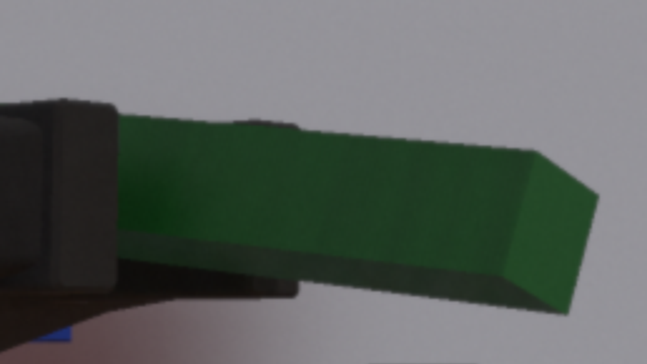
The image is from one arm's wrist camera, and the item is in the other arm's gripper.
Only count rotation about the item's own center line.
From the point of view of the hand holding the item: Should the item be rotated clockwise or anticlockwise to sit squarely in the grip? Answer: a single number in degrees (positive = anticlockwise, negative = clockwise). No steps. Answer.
-17.2

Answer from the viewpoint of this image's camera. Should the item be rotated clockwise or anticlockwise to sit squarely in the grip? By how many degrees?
Anticlockwise, 17.2°
